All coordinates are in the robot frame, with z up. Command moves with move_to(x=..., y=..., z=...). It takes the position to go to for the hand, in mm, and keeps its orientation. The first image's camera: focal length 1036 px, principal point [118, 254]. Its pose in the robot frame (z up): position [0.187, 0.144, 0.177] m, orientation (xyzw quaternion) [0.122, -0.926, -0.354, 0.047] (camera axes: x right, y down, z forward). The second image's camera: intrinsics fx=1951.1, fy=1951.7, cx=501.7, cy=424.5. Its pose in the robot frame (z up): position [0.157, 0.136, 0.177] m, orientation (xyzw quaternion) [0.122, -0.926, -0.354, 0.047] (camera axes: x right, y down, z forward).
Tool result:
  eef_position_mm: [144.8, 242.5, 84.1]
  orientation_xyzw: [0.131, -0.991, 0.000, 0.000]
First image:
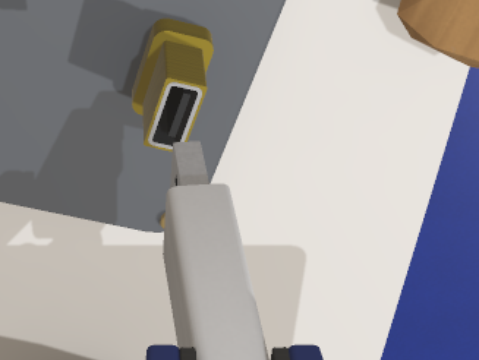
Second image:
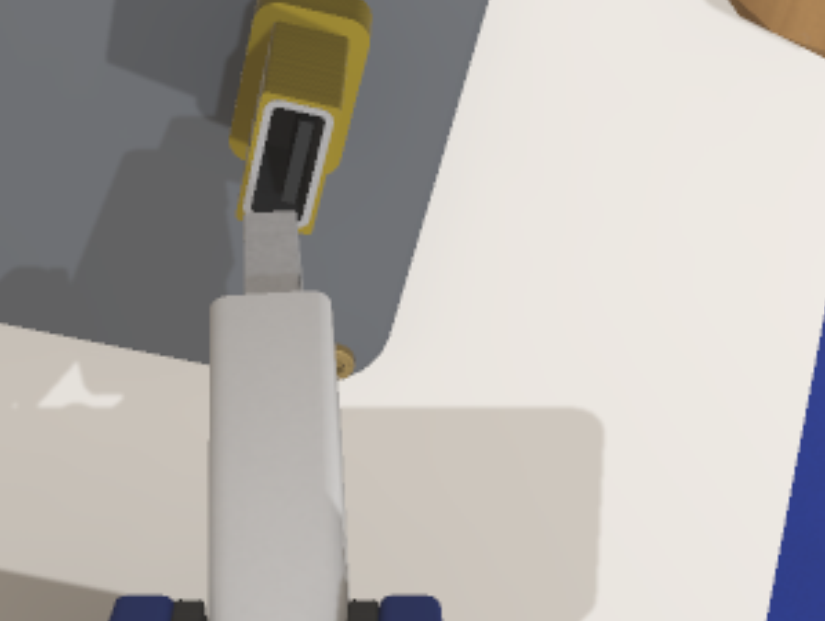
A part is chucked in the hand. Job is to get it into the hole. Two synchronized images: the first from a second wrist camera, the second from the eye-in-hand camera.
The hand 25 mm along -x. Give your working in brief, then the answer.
Now at [144.8, 242.5, 84.1]
Move by [-25.0, 0.0, 0.0]
x: 144.8 - 25.0 = 119.8
y: 242.5 + 0.0 = 242.5
z: 84.1 + 0.0 = 84.1
Final answer: move_to(x=119.8, y=242.5, z=84.1)

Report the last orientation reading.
[0.131, -0.991, 0.000, 0.000]

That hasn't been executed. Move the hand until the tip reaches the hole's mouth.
move_to(x=144.7, y=245.7, z=64.8)
